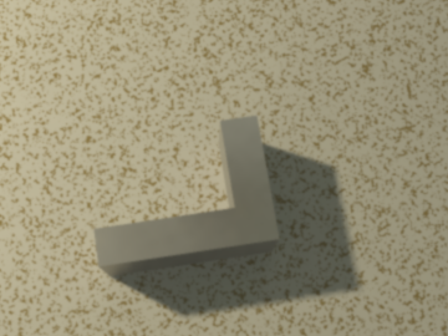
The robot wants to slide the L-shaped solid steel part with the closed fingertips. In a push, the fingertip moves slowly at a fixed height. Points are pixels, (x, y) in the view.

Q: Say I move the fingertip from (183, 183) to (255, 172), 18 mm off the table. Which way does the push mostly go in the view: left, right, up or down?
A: right

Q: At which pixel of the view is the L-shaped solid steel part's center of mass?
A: (207, 216)

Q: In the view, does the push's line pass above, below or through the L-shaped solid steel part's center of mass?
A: Above it

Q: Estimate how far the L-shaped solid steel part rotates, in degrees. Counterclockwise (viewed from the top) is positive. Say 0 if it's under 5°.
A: -15
